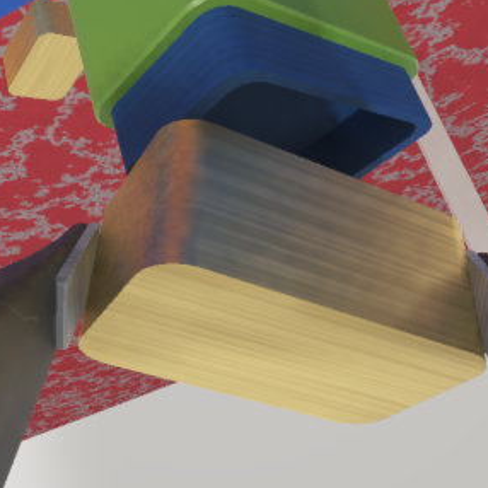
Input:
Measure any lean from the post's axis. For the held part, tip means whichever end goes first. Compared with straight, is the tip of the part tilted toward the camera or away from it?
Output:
The tip is tilted 16° away from the camera.
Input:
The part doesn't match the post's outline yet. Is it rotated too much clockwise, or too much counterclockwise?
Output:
It's rotated too much counterclockwise.
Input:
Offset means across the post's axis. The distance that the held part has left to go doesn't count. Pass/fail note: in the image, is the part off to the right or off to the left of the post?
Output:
Off to the left
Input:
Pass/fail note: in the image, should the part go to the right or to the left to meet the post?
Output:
To the right
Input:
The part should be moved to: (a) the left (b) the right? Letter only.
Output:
b
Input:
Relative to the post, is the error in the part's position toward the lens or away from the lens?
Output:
Away from the lens
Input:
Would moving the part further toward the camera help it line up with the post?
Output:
Yes
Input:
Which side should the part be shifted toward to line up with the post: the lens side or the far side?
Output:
the lens side
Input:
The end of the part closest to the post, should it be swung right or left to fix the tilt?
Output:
It should be swung left.
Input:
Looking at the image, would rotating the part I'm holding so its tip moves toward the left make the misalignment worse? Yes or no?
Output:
No
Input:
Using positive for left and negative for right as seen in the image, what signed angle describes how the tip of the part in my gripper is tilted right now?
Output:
-16°
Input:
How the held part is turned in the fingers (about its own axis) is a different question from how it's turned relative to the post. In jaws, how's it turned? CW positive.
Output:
+25°
